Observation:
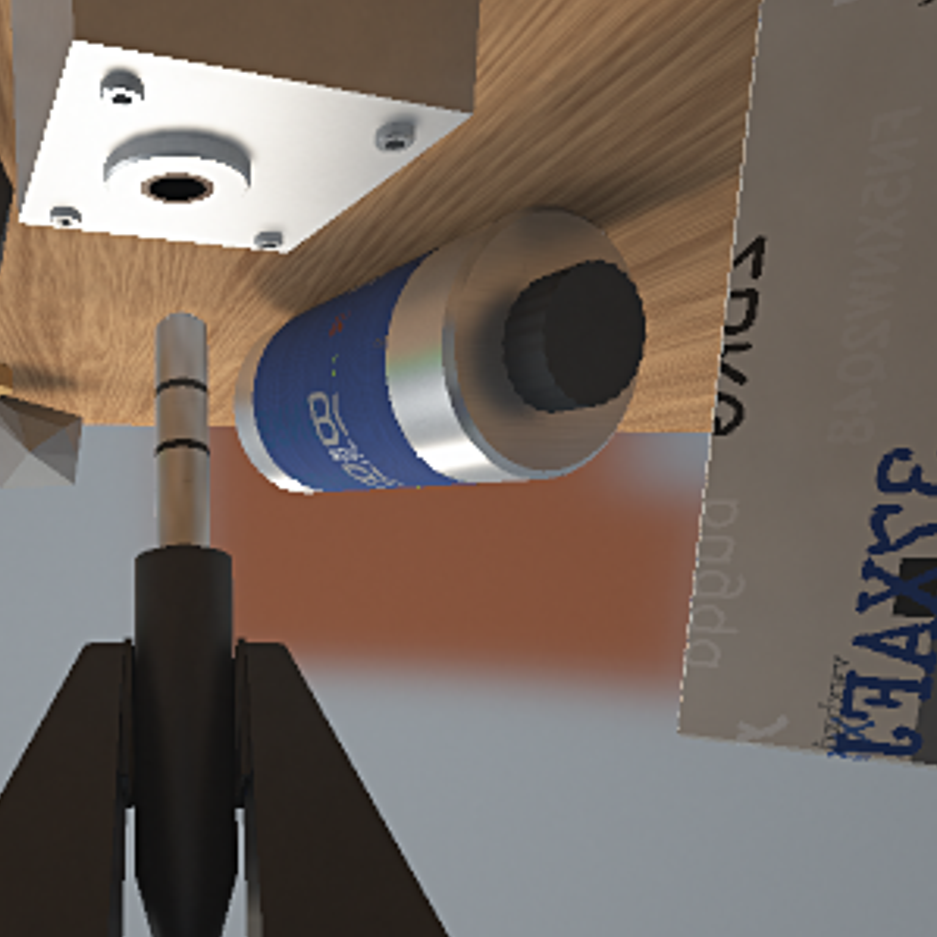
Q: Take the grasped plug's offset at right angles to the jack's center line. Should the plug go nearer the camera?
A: Yes
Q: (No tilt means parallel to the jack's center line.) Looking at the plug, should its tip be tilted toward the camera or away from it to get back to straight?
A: toward
